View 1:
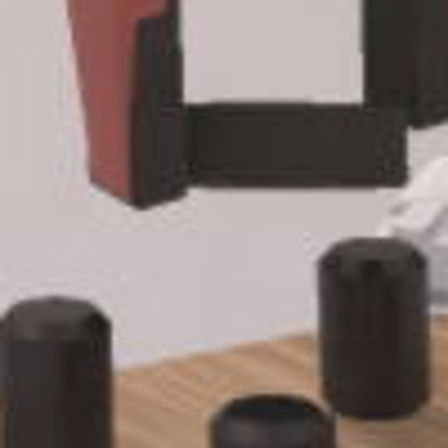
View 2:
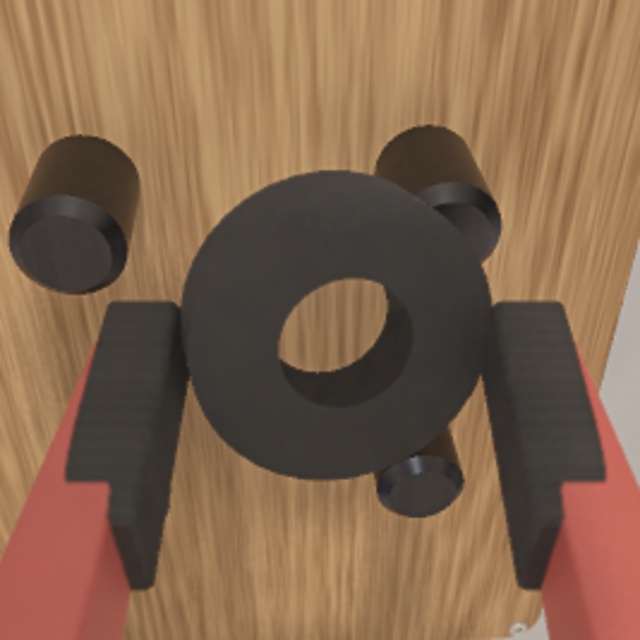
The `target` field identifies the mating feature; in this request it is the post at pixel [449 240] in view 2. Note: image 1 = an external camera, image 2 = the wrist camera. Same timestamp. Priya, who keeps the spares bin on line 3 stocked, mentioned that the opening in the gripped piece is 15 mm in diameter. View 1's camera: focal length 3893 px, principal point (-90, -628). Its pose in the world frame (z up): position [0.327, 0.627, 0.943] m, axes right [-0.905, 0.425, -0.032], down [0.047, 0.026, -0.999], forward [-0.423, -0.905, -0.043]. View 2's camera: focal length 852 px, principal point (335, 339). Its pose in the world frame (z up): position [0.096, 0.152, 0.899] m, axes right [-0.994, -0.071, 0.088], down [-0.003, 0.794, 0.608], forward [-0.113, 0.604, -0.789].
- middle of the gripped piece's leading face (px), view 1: (273, 184)
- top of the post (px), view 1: (372, 247)
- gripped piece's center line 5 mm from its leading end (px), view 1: (272, 144)
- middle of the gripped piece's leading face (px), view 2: (325, 313)
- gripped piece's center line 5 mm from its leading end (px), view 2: (337, 330)
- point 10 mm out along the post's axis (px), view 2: (465, 284)
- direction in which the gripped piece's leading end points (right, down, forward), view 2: [-0.26, -0.39, 0.88]
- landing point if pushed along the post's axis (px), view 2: (318, 262)
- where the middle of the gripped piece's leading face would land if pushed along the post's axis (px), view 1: (275, 273)

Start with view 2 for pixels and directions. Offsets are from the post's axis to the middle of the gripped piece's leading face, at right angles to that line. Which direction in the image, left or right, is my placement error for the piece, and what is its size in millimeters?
Left, 16.6 mm

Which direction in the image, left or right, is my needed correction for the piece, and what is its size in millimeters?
Right, 16.6 mm

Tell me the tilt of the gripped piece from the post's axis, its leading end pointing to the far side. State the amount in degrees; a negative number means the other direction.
+11

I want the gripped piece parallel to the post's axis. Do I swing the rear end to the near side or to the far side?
far side

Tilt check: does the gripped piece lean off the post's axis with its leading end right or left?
left

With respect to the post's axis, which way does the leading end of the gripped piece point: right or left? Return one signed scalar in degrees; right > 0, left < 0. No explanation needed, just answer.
-13

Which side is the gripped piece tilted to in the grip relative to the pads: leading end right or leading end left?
left
